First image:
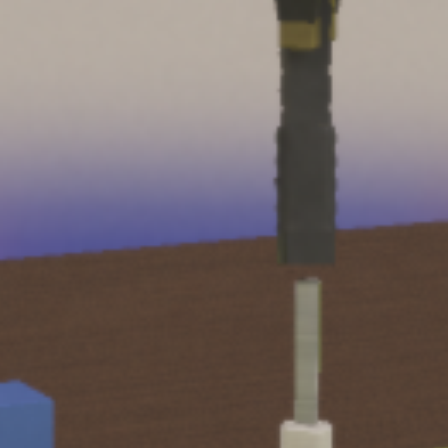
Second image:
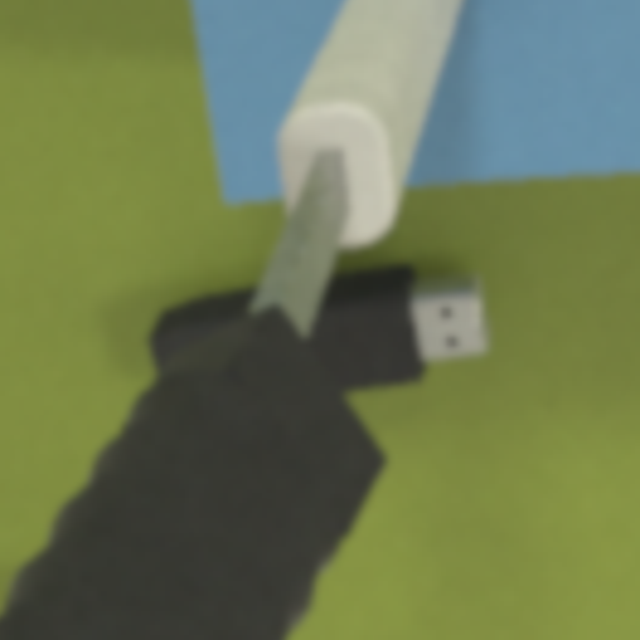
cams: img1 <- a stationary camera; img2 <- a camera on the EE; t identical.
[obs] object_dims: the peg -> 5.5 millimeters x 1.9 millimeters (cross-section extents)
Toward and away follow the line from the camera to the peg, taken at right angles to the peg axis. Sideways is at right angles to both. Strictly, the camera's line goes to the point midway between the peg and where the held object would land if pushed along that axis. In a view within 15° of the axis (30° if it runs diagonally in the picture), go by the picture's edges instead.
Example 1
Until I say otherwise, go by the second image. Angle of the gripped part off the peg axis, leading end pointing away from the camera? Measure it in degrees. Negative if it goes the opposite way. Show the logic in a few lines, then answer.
If it were straight, the gripped part would be seen about 28° from end-on
It's seen about 36° from end-on
Its rear end leans 36 - 28 = 8° farther from the camera, so its leading end points closer to the camera
So: -8
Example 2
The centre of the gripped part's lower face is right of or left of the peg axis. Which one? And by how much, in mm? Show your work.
Leading end at [279, 407], peg at [258, 380]
Gap along the axis ≈ 3.8 mm
Pushed straight on, it lands at [288, 379]
Its miss has a component of 28.3 px right
Scale that way ≈ 16.28 px/mm
Offset = 28.3 / 16.28 = 1.7 mm
So: 1.7 mm right
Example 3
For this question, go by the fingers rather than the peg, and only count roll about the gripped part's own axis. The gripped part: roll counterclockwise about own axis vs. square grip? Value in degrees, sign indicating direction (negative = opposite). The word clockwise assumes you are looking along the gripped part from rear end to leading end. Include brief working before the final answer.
Across its leading end, its midline runs from [221, 327] to [334, 485]
Square in the fingers, that would run from [265, 317] to [292, 493]
So it's rolled about 27° counterclockwise
So: 27
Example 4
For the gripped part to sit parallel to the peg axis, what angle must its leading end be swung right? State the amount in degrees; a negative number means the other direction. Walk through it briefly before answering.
Leading end at [279, 407]
20 mm back along its center line: [162, 604]
If it were straight, that would be at [220, 585]
The difference has a component of 49.5 px left
At about 19.23 px/mm, that's 49.5 / 19.23 = 2.6 mm
Its rear end leans asin(2.6 / 20) = 7° that way, so its leading end points right
So: -7
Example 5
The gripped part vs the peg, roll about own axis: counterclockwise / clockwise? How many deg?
26 degrees counterclockwise
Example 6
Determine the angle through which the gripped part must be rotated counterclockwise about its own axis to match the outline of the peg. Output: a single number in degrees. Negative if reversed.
-26
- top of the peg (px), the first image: [308, 279]
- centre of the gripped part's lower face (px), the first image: [306, 265]
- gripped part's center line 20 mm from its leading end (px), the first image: [306, 181]
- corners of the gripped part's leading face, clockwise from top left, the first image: [277, 265], [326, 264], [336, 265], [286, 265]
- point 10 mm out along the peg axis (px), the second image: [230, 458]
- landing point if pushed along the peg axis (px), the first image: [306, 280]
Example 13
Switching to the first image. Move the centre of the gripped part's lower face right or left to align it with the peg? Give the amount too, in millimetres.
0.5 mm right
